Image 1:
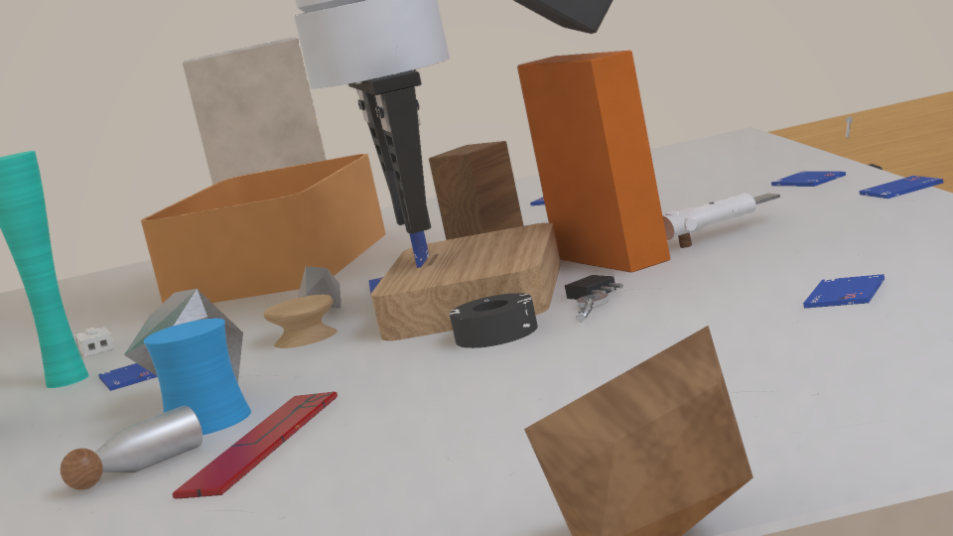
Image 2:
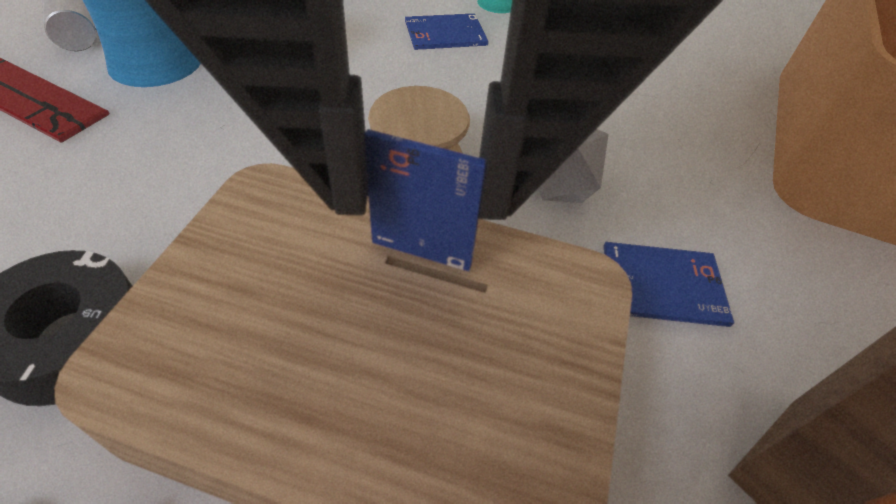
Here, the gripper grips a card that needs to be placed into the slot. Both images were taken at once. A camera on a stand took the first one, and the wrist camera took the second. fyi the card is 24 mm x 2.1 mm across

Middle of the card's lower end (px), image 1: (423, 261)
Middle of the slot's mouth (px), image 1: (432, 259)
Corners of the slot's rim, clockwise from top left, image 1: (434, 254), (439, 253), (431, 265), (426, 266)
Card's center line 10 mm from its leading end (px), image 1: (418, 241)
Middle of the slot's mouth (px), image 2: (435, 274)
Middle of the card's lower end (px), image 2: (421, 254)
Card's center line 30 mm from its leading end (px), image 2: (424, 154)
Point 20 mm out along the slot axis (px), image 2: (439, 213)
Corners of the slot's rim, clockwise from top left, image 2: (388, 255), (488, 284), (485, 293), (384, 263)
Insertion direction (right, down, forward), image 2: [-0.06, 0.63, 0.77]
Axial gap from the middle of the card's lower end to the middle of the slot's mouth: 1 mm
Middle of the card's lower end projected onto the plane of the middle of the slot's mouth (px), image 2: (421, 256)
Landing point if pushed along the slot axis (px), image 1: (423, 263)
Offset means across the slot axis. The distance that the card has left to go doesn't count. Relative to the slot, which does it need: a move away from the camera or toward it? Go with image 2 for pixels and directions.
toward
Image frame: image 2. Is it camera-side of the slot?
No.
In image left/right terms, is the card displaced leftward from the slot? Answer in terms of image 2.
Yes
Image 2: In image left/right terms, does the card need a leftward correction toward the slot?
No
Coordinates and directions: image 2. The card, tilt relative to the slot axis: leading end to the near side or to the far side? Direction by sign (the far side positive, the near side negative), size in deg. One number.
0
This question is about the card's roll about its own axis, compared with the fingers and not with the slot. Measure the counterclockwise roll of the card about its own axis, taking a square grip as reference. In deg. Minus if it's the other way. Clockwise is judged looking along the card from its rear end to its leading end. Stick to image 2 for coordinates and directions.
-19
